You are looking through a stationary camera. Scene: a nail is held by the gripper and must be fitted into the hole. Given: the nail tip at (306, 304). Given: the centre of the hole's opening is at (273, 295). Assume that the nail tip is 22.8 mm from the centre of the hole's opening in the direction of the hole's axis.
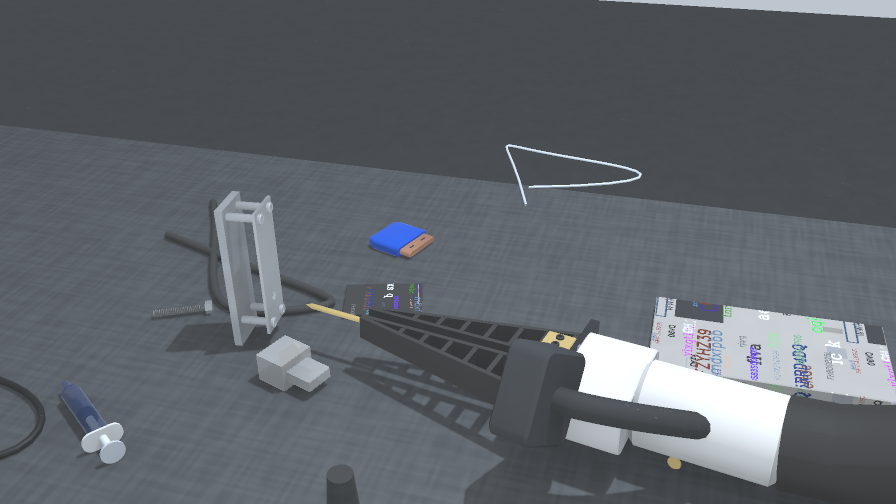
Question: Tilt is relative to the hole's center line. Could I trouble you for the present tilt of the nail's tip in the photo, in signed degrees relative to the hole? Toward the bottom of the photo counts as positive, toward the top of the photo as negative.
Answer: -9°
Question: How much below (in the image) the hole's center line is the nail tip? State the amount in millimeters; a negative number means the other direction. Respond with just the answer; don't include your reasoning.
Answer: 4
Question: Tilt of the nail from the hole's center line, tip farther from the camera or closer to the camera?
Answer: Farther
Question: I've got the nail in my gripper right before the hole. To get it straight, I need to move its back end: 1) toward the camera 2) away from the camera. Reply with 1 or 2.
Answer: 2
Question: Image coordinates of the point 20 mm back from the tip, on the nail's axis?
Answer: (332, 312)
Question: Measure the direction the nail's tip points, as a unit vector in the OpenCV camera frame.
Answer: [-0.89, -0.22, 0.39]
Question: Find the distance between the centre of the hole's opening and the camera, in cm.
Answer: 58.6 cm
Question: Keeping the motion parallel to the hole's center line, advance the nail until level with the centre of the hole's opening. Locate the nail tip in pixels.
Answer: (272, 300)
